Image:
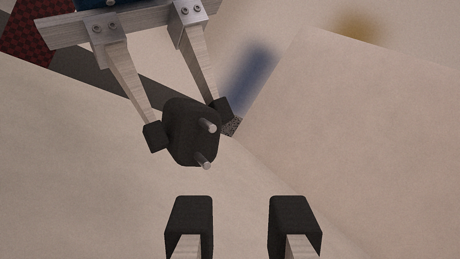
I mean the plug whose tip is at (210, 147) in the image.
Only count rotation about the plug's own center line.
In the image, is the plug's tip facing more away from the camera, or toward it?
toward
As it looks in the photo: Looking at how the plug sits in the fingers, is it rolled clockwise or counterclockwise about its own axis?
clockwise
